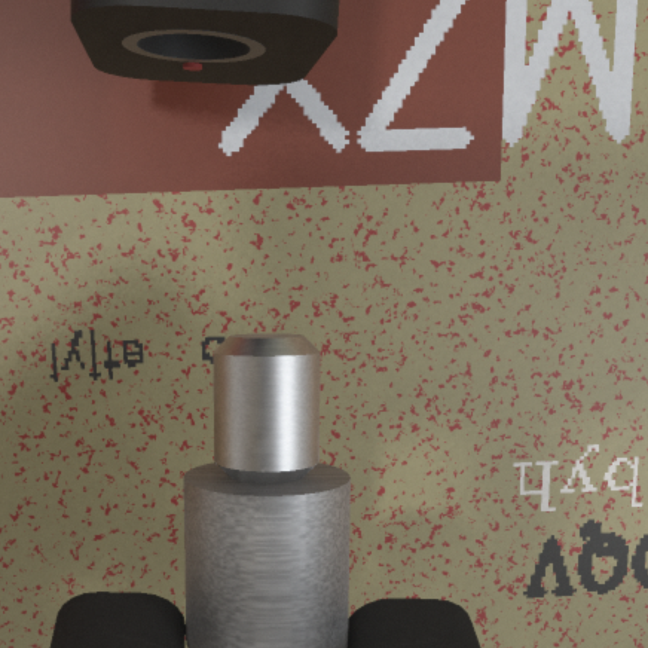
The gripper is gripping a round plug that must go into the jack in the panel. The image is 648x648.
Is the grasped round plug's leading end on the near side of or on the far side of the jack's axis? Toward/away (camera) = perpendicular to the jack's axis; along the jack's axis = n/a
near side
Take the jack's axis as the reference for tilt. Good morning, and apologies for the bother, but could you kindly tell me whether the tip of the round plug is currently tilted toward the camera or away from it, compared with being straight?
Away
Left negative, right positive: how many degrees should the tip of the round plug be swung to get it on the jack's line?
3°
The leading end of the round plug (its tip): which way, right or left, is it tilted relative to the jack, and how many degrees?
Left, 3°
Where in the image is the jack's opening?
(193, 47)
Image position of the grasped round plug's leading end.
(266, 335)
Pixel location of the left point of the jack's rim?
(136, 44)
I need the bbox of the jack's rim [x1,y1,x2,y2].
[136, 33, 250, 59]
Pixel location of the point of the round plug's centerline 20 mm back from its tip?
(266, 533)
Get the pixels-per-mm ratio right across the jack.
10.5
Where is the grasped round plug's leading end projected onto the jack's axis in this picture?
(184, 328)
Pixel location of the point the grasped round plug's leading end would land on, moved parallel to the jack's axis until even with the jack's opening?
(281, 42)
